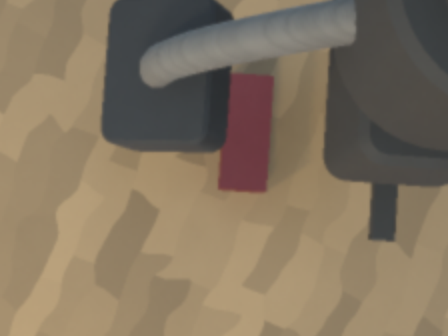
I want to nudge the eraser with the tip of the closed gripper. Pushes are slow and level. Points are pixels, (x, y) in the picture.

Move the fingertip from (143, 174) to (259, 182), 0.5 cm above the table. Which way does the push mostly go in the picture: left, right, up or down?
right

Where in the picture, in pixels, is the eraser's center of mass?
(245, 133)

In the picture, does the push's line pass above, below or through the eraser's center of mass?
Below it

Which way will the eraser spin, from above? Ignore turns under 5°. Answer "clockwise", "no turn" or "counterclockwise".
counterclockwise
